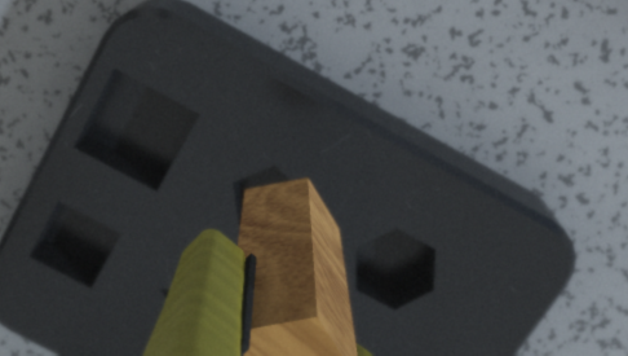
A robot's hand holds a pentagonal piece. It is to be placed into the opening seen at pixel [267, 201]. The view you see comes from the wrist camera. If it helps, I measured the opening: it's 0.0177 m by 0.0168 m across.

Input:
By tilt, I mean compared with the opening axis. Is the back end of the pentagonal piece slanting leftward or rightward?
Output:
It slants rightward.

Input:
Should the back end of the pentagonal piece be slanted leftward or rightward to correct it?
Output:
It should be slanted leftward.

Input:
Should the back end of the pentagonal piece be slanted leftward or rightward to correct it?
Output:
It should be slanted leftward.

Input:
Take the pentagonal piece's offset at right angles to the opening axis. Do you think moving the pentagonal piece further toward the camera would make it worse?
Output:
Yes

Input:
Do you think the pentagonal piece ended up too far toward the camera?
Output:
Yes

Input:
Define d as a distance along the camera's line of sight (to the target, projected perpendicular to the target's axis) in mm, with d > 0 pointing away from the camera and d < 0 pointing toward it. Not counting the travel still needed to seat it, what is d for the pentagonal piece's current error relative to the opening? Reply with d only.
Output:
-18

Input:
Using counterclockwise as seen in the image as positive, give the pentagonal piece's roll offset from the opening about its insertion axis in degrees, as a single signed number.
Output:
-13

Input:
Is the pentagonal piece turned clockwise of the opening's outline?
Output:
Yes.

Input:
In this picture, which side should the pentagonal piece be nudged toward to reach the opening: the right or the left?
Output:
It should be nudged toward the left.

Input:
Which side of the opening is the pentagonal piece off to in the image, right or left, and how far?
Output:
Right, 4 mm

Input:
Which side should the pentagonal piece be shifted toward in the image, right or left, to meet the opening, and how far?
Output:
Left, 4 mm
